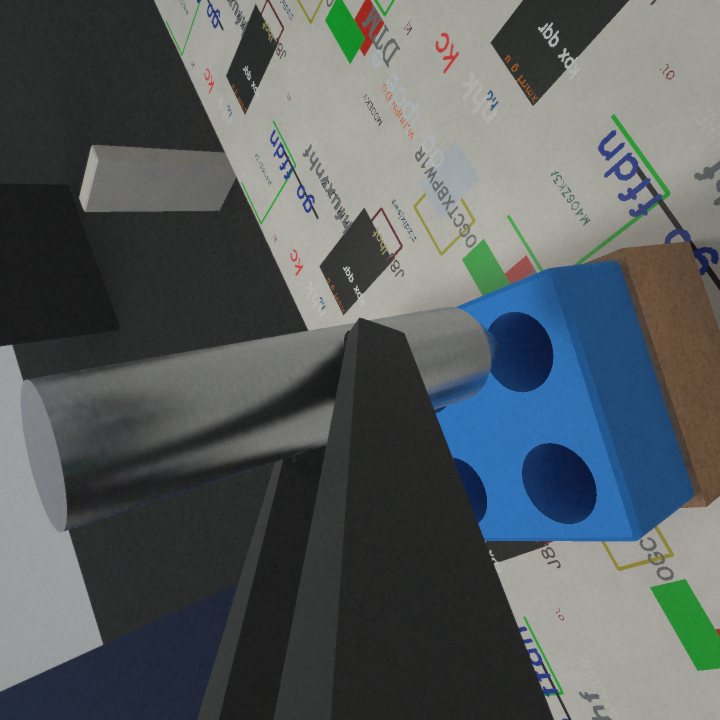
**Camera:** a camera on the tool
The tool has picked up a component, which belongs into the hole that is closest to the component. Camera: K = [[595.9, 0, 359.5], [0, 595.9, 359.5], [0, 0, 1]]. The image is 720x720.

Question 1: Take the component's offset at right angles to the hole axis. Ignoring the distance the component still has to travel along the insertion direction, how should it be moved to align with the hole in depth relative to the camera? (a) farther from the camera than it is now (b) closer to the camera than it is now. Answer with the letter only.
a

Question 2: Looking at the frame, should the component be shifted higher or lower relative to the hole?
Lower

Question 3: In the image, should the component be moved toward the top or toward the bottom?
Bottom

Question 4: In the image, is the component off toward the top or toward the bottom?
Top
